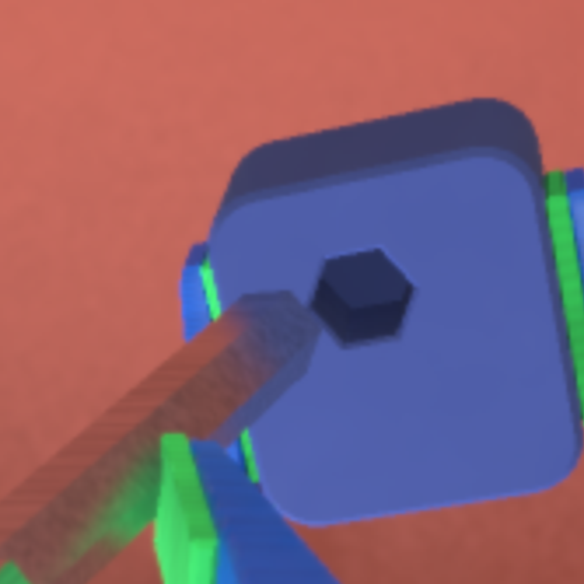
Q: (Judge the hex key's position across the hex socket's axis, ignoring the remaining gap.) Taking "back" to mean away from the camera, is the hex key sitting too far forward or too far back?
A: too far back

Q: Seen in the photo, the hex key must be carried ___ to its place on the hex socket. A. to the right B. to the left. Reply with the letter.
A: A

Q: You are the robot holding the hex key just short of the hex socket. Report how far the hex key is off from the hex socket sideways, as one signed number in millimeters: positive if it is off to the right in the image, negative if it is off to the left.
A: -6.9 mm

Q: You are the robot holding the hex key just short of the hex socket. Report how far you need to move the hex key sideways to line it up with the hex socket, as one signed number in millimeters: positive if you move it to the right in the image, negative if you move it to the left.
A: +6.9 mm

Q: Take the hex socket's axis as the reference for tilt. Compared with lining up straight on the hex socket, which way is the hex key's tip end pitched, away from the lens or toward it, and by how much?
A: Toward the lens, 7°

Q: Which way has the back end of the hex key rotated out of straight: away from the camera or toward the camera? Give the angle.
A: Away from the camera, 7°

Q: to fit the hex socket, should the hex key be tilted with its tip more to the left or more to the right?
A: left
